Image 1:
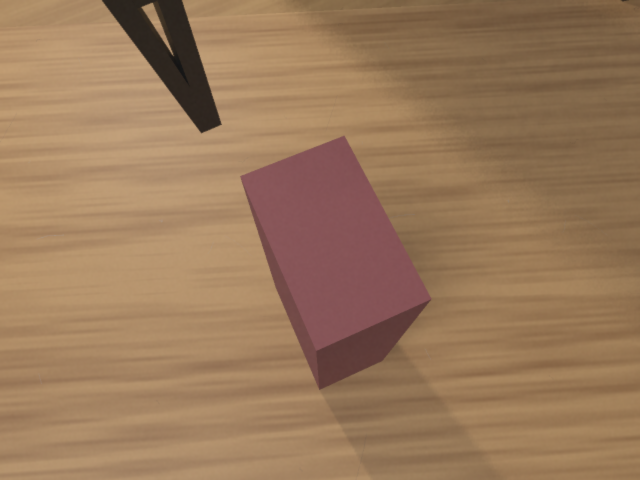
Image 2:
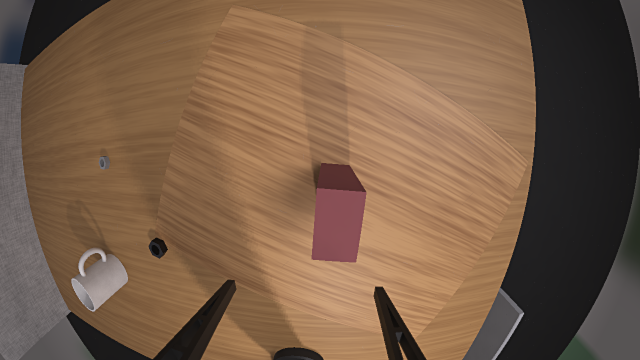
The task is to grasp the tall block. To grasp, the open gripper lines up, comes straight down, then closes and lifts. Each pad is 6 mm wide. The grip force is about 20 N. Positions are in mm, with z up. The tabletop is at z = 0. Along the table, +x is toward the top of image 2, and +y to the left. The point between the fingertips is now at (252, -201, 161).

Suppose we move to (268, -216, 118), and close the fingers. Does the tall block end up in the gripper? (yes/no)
no
